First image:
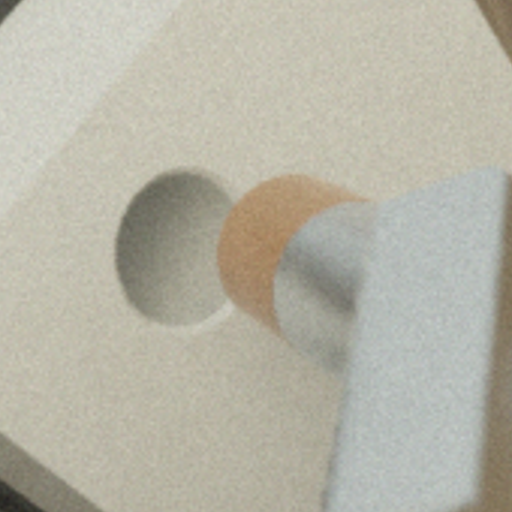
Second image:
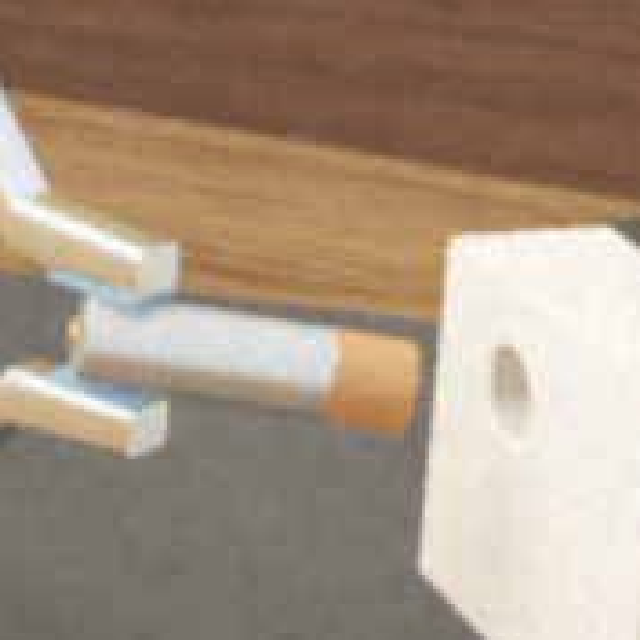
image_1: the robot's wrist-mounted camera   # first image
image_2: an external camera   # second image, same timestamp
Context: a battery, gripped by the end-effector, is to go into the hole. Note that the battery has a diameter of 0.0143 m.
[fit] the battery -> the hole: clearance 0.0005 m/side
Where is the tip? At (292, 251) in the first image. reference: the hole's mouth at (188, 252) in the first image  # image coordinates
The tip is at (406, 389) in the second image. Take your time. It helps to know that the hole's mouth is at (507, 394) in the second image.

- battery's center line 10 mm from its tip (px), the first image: (339, 278)
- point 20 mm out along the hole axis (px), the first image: (323, 279)
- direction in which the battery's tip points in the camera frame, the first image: [-0.55, -0.31, 0.78]
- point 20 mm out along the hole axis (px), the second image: (388, 405)
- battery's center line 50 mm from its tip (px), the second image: (79, 335)
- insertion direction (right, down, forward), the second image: [0.90, -0.06, 0.44]
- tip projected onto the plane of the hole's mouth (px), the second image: (511, 379)
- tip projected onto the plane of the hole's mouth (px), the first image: (174, 229)

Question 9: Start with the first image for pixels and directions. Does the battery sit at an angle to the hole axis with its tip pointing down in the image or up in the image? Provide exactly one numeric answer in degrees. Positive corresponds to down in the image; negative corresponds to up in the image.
-8

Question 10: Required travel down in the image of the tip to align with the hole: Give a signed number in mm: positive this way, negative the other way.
1.9

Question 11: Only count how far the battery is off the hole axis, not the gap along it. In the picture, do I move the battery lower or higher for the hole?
Move it lower in the picture.

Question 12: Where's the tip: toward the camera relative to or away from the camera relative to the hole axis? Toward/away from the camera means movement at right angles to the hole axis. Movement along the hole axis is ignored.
toward

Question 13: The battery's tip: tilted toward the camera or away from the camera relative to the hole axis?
away
